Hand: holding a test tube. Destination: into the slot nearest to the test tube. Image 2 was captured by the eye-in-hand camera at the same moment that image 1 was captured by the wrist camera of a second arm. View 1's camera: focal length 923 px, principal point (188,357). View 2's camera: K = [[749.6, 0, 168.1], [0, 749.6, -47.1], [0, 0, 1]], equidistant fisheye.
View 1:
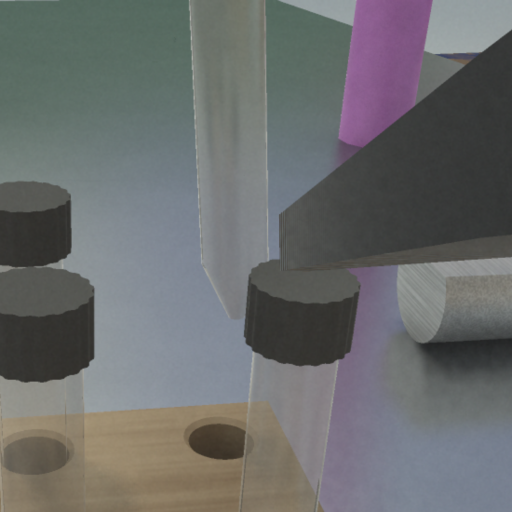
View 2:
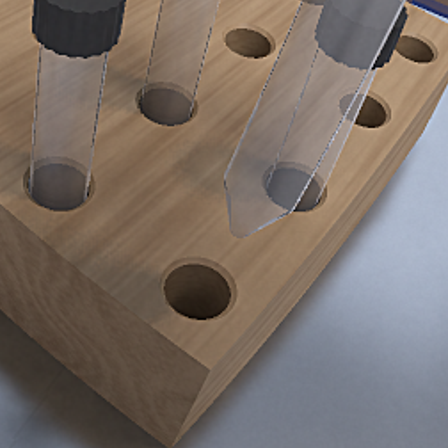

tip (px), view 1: (236,316)
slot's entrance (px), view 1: (221,437)
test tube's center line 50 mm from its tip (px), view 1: (229,61)
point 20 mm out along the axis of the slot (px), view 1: (227,355)
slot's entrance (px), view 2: (198,288)
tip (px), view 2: (238,231)
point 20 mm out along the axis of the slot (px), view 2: (219,232)
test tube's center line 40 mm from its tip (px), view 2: (325,58)
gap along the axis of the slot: 26.6 mm
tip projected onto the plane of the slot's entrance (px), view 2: (208,307)
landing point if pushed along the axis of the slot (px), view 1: (227,425)
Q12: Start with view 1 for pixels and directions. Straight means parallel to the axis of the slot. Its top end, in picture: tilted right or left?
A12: left
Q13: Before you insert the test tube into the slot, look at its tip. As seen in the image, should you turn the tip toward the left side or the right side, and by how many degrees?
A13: The left side, 6 degrees
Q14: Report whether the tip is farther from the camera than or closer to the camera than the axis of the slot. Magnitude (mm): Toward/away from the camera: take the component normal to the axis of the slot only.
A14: farther, 4.7 mm
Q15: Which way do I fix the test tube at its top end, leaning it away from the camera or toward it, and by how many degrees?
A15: Toward the camera, 2°
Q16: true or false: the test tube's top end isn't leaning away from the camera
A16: false
